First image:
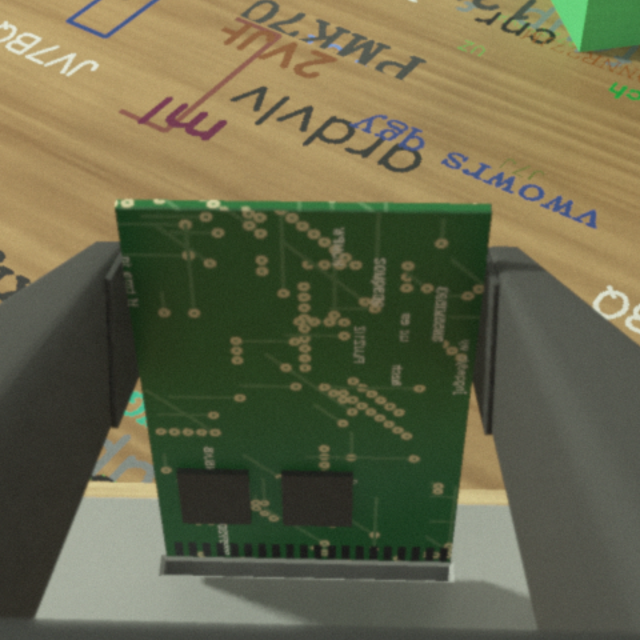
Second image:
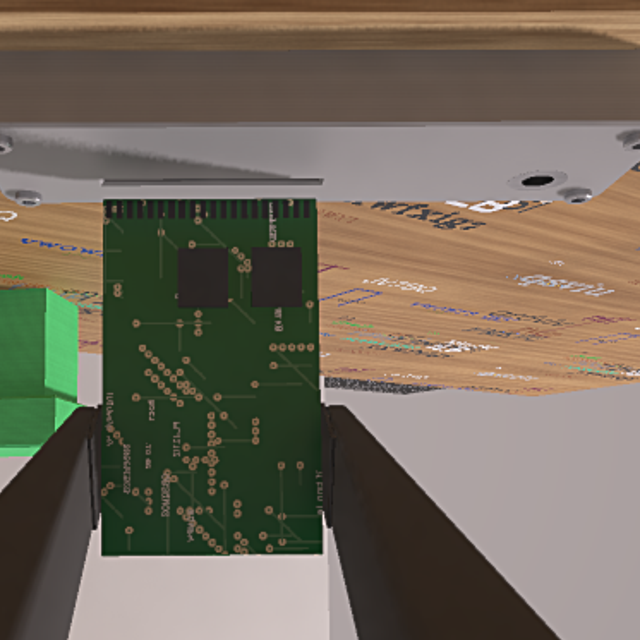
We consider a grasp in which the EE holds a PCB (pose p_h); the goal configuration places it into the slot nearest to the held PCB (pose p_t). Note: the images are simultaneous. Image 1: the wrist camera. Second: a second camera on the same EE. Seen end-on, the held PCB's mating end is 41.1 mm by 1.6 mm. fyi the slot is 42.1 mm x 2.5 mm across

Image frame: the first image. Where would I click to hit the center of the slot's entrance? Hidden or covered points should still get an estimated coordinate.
(306, 568)
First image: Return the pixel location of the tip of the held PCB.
(308, 555)
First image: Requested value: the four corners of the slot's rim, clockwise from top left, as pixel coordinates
(165, 558), (449, 564), (450, 579), (163, 572)
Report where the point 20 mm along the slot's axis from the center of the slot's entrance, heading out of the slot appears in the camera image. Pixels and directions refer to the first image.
(305, 487)
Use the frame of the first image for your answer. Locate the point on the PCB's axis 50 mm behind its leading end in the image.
(304, 319)
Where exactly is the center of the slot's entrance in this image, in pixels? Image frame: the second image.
(211, 182)
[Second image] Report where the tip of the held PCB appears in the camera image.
(210, 199)
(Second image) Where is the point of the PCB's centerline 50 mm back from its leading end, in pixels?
(211, 458)
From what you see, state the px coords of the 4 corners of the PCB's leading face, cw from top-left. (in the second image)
(104, 198), (315, 198), (314, 200), (105, 201)
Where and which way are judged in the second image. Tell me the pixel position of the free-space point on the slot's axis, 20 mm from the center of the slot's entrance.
(212, 283)
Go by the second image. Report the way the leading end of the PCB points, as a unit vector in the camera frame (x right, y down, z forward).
[-0.01, -0.99, 0.11]
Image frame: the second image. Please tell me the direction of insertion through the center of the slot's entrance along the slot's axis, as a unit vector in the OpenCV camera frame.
[-0.01, -0.99, 0.11]
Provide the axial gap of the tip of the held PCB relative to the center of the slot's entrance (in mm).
3.6 mm
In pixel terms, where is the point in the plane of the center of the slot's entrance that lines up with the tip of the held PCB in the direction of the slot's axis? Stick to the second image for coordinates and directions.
(210, 181)
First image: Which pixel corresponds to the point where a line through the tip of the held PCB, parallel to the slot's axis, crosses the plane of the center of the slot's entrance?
(308, 569)
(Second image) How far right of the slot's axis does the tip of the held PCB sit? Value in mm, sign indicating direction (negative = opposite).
-0.3
